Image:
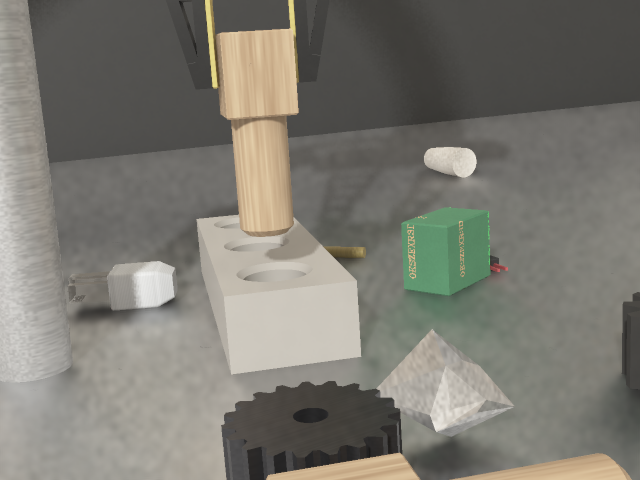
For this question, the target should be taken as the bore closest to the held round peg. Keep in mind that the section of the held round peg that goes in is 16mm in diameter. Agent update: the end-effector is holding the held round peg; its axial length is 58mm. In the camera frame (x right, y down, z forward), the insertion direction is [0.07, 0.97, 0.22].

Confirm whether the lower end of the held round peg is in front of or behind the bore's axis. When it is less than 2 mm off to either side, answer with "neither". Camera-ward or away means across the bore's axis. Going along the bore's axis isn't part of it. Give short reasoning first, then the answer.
Tip at [267, 232], bore at [274, 271]
Gap along the axis ≈ 12.2 mm
Pushed straight in, it lands at [270, 272]
Its miss has a component of 0.5 px toward the viewer
Scale that way ≈ 0.83 px/mm
Offset = 0.5 / 0.83 = 0.6 mm
Answer: neither

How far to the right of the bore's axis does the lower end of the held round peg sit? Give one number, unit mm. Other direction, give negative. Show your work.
Tip at [267, 232], bore at [274, 271]
Gap along the axis ≈ 12.2 mm
Pushed straight in, it lands at [270, 272]
Its miss has a component of 3.8 px to the left
Scale that way ≈ 3.34 px/mm
Offset = 3.8 / 3.34 = 1.1 mm
Answer: -1.1

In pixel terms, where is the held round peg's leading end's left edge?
[247, 233]

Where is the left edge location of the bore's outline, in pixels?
[242, 274]

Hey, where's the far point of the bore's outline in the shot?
[273, 263]

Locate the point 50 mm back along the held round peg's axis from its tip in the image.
[254, 60]

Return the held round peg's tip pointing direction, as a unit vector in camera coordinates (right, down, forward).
[0.06, 0.97, 0.22]

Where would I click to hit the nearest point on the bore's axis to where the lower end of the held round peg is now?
[271, 231]

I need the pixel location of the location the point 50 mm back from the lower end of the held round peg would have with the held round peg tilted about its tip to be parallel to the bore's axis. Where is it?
[253, 60]
